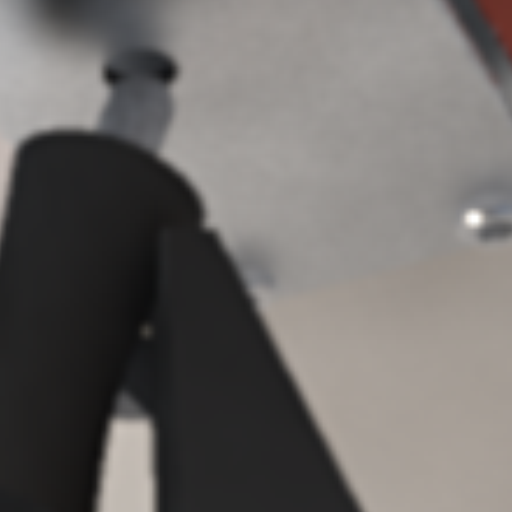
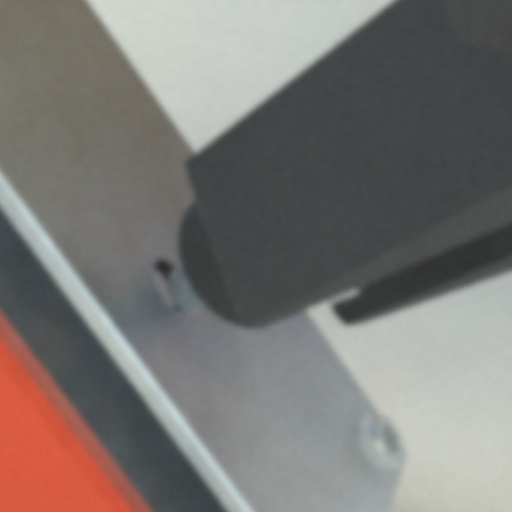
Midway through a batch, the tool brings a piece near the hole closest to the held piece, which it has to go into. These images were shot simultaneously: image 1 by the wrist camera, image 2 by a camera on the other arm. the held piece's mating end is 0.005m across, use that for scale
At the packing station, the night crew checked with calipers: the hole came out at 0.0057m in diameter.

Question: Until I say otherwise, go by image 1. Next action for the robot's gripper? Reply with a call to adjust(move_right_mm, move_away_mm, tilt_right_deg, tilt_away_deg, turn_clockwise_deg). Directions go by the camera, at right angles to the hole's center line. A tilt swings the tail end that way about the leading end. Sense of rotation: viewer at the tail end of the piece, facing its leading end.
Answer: adjust(-0.4, -1.2, 20, 1, 0)
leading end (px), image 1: (146, 91)
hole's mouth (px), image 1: (140, 72)
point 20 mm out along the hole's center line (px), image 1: (153, 316)
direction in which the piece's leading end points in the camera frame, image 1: [0.34, -0.78, 0.52]
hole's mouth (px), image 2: (170, 284)
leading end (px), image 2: (183, 292)
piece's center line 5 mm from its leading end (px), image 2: (212, 275)
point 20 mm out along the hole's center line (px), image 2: (333, 205)
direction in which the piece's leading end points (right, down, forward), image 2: [-0.54, 0.32, 0.78]
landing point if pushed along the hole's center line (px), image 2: (177, 295)
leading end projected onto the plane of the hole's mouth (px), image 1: (145, 82)
